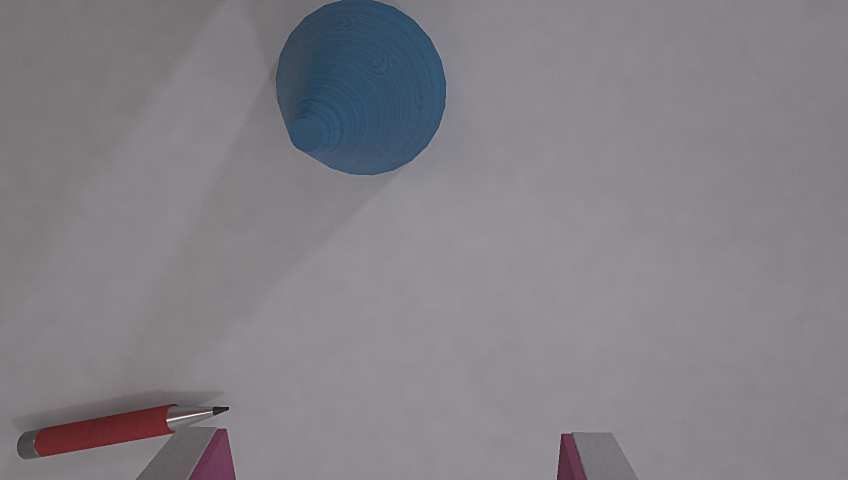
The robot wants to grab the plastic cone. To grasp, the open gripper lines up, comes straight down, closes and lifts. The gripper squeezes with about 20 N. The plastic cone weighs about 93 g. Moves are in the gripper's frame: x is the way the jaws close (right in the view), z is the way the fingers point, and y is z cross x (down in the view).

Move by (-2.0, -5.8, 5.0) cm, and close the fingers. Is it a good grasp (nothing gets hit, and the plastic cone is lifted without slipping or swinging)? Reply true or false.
true
